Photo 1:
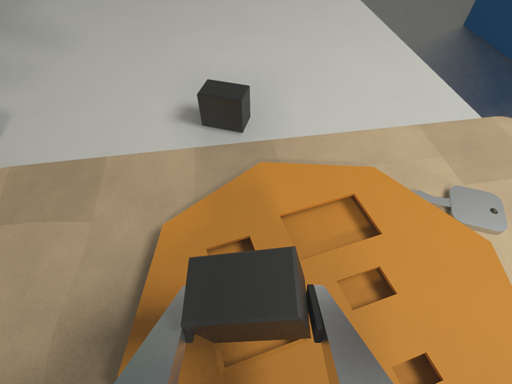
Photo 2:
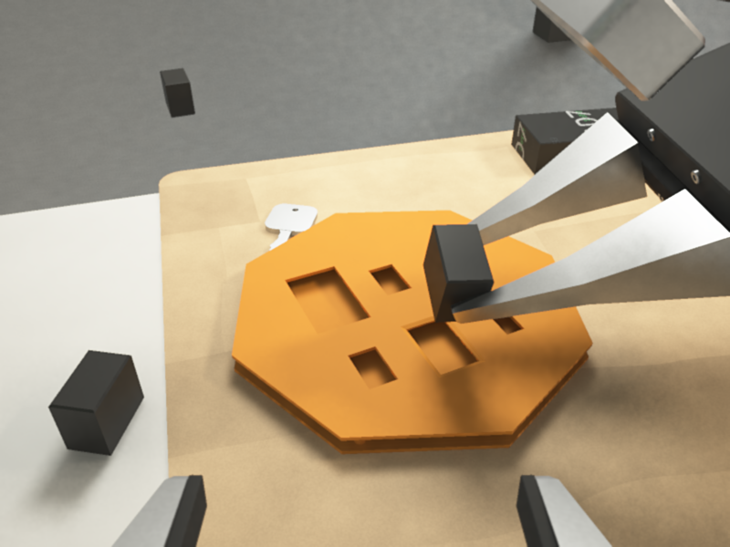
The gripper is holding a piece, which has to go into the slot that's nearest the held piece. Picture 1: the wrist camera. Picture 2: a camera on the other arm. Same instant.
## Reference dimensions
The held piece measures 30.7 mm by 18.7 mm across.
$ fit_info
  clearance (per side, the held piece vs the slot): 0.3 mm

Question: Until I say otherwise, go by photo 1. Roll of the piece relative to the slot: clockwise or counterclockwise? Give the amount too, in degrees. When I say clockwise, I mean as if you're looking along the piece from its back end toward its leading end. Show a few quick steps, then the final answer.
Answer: Across its leading end, its midline runs from (219, 313) to (305, 307)
Matched to the slot, that would run from (220, 327) to (301, 292)
So it's rolled about 19° clockwise
So: Clockwise, 19°

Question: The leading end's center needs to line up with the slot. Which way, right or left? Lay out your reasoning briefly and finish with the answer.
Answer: Leading end at (261, 310), slot at (255, 327)
Gap along the axis ≈ 27.3 mm
Pushed straight in, it lands at (260, 331)
Its miss has a component of 4.6 px right
Scale that way ≈ 2.48 px/mm
Offset = 4.6 / 2.48 = 1.9 mm
So: Left

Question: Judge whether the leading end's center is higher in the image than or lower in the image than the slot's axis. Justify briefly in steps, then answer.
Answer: Leading end at (261, 310), slot at (255, 327)
Gap along the axis ≈ 27.3 mm
Pushed straight in, it lands at (260, 331)
Its miss has a component of 4.7 px down in the image
Scale that way ≈ 2.65 px/mm
Offset = 4.7 / 2.65 = 1.8 mm
So: Lower

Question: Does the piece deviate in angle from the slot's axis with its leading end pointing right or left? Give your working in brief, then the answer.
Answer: Leading end at (261, 310)
20 mm back along its center line: (245, 292)
If it were straight, that would be at (262, 287)
The difference has a component of 16.4 px left
At about 3.6 px/mm, that's 16.4 / 3.6 = 4.6 mm
Its back end leans asin(4.6 / 20) = 13° that way, so its leading end points right
So: Right

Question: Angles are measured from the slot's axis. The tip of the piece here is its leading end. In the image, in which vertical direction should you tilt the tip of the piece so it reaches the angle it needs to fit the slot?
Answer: Down
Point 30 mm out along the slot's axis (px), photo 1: (255, 301)
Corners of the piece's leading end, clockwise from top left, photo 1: (220, 287), (302, 280), (308, 335), (217, 340)
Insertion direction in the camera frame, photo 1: [0.01, 0.62, 0.78]
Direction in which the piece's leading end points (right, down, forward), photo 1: [0.23, 0.56, 0.80]
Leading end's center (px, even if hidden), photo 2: (449, 293)
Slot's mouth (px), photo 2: (441, 343)
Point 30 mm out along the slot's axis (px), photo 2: (447, 291)
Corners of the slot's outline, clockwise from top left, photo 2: (406, 328), (442, 316), (479, 359), (441, 373)
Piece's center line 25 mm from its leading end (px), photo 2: (461, 254)
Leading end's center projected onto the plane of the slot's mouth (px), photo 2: (444, 340)

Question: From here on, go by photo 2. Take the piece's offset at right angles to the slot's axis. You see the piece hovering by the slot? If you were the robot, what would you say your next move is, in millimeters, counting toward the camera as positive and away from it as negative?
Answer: +2.3 mm

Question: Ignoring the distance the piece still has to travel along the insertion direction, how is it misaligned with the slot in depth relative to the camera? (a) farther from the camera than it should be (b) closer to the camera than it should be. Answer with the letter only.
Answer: a
